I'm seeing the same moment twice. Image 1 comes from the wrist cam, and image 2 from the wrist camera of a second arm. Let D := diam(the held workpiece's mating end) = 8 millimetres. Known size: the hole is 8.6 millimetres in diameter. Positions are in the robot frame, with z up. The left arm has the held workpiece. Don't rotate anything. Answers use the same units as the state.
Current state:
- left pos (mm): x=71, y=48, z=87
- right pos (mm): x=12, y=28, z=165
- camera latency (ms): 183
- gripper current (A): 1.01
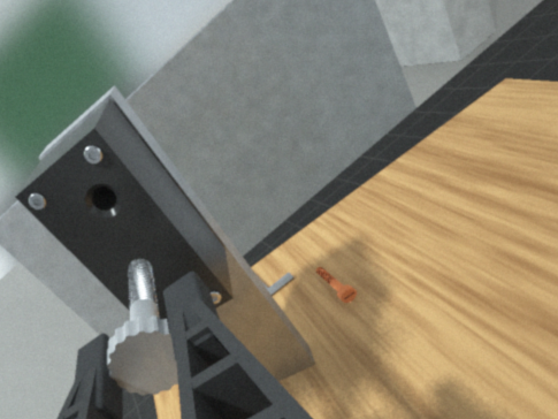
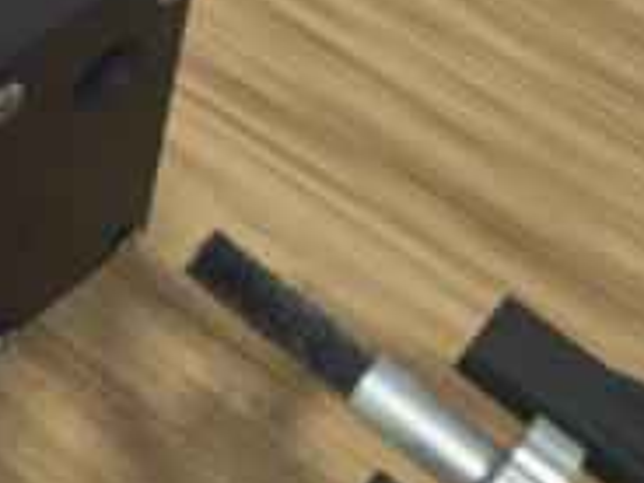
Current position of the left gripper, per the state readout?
x=71, y=48, z=87
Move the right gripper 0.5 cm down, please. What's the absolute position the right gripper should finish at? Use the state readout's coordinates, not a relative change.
x=12, y=28, z=160
